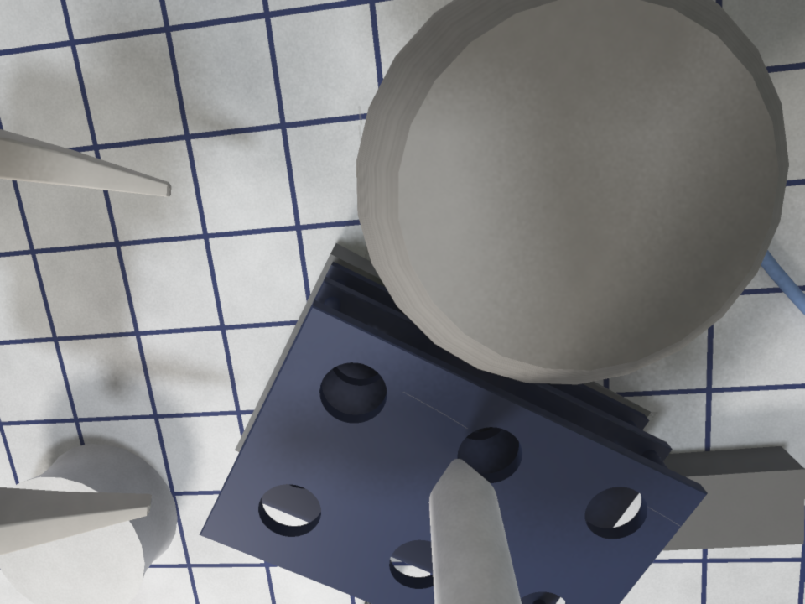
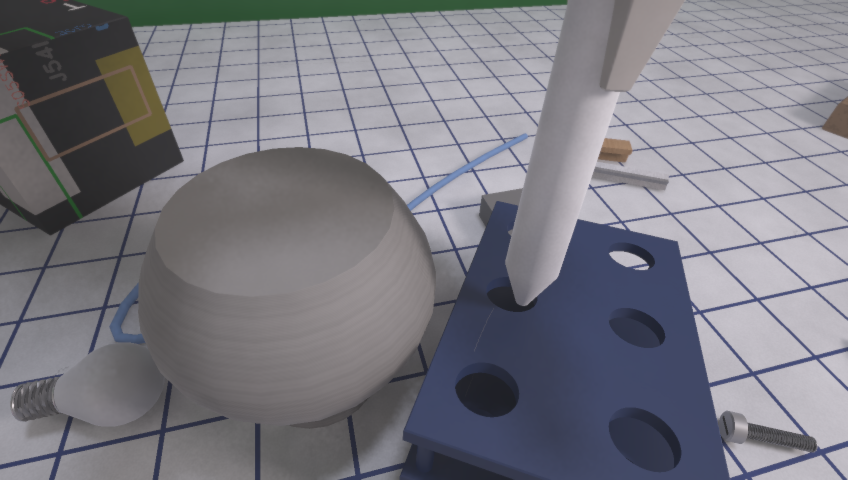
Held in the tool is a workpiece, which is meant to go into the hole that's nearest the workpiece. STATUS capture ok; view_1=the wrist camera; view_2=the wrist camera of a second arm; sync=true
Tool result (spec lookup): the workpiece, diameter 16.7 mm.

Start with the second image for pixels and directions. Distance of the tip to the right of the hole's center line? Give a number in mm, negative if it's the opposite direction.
3.9
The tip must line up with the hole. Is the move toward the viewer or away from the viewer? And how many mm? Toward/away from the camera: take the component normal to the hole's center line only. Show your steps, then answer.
The second image: tip at (521, 301), hole at (511, 293)
The first image: tip at (457, 465), hole at (489, 455)
Let g be the gap along the axis, d the offset away from the second image's camera, and s the offset to the right in the second image
s ≈ 3.9 mm
In the second image it looks -1.6 mm out along the axis: 0.76 g + 0.65 d - 0.01 s = -1.6
In the first image it looks -9.0 mm across the axis (right is positive): 0.74 d - 0.68 s = -9.0
Solving: g = 5.3 mm, d = -8.6 mm
Final answer: Away, 8.6 mm
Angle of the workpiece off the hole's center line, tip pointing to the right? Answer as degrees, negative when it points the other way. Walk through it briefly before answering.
Tip at (521, 301)
50 mm back along its center line: (561, 165)
If it were straight, that would be at (558, 164)
The difference has a component of 2.8 px to the right
At about 3.86 px/mm, that's 2.8 / 3.86 = 0.7 mm
Its tail end leans asin(0.7 / 50) = 1° that way, so its tip points to the left
Final answer: -1
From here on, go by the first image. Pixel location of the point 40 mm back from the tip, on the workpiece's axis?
(474, 581)
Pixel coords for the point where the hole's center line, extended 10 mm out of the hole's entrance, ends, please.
(495, 477)
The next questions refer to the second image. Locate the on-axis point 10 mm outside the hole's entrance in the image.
(517, 272)
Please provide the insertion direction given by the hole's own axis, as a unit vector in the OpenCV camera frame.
[-0.07, 0.81, 0.59]
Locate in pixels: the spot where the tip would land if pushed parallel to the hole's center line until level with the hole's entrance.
(518, 312)
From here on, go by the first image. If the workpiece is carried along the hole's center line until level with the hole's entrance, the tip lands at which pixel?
(456, 454)
